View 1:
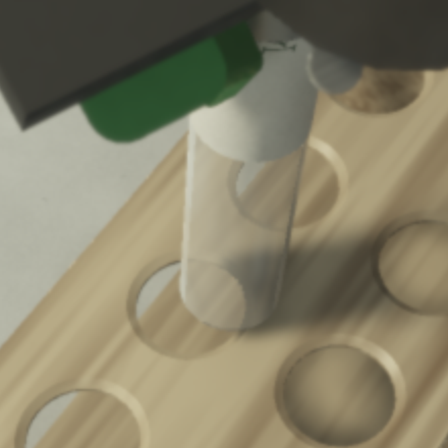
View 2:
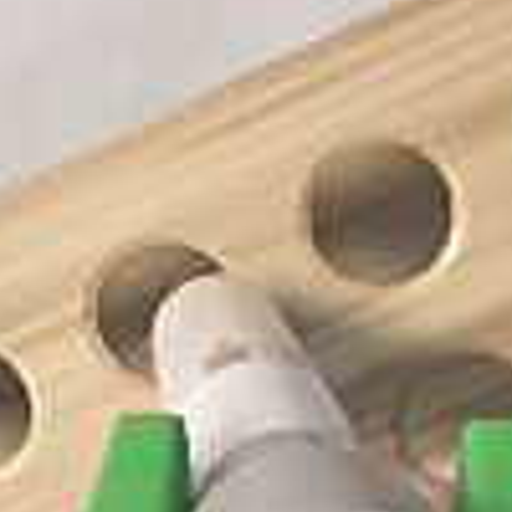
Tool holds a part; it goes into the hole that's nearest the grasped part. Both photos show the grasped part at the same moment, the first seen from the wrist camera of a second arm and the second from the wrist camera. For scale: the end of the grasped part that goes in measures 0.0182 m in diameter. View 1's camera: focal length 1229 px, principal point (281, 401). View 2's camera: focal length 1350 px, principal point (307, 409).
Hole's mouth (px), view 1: (190, 303)
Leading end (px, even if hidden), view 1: (230, 290)
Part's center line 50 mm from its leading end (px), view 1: (252, 103)
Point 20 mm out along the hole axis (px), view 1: (184, 244)
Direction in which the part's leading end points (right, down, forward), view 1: [-0.10, 0.47, 0.88]
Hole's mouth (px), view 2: (168, 315)
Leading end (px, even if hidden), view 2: (218, 338)
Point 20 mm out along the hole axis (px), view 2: (160, 350)
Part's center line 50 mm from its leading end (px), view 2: (262, 451)
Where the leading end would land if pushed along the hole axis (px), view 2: (218, 334)
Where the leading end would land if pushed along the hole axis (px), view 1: (230, 297)
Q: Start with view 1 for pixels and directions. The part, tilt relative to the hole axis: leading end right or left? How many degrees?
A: Left, 5 degrees
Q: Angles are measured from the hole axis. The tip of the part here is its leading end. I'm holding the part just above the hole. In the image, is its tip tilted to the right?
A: No
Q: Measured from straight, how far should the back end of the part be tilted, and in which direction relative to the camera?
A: 3°, toward the camera
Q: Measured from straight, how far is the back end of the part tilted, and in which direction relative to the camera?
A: 3°, away from the camera
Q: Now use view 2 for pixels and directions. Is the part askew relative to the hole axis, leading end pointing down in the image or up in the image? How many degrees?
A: 0 degrees
